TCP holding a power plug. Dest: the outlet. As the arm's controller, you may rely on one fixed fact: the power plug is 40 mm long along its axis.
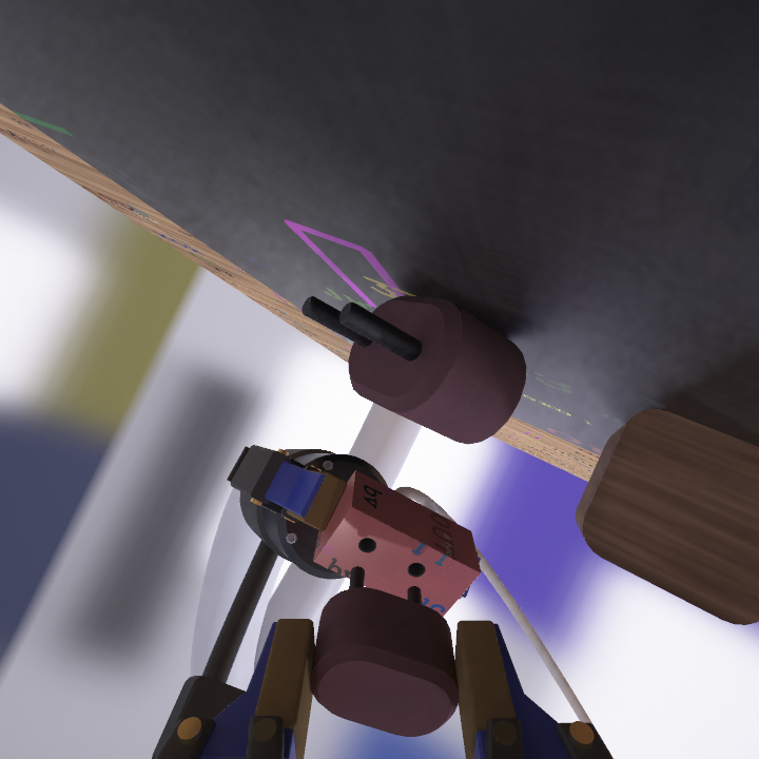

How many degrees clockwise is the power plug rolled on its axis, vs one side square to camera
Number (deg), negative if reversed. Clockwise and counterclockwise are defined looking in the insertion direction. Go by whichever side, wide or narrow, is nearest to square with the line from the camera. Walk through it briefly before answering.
Across its tip, its midline runs from [351, 568] to [420, 592]
Square to the camera, that would run from [349, 580] to [423, 581]
So it's rolled about 22° clockwise
Final answer: 22
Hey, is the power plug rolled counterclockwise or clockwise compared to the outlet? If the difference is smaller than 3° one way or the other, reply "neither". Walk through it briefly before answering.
Across its tip, its midline runs from [351, 568] to [420, 592]
Matched to the outlet, that would run from [354, 564] to [417, 596]
So it's rolled about 9° counterclockwise
Final answer: Counterclockwise
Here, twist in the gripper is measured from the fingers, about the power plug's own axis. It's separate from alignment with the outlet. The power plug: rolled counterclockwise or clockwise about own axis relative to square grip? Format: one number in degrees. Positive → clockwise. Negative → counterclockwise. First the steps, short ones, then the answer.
Across its tip, its midline runs from [351, 568] to [420, 592]
Square in the fingers, that would run from [349, 580] to [423, 581]
So it's rolled about 23° clockwise
Final answer: 23
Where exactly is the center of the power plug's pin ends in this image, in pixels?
[386, 580]
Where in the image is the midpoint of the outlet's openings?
[392, 557]
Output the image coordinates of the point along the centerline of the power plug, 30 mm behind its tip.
[385, 664]
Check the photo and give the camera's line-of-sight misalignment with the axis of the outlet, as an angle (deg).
41°
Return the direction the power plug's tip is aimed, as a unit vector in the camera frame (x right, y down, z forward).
[0.02, -0.35, 0.94]
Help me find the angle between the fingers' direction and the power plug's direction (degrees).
1°
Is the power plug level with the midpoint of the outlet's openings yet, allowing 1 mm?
No
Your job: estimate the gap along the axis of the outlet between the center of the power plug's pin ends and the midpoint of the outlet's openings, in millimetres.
10.4 mm
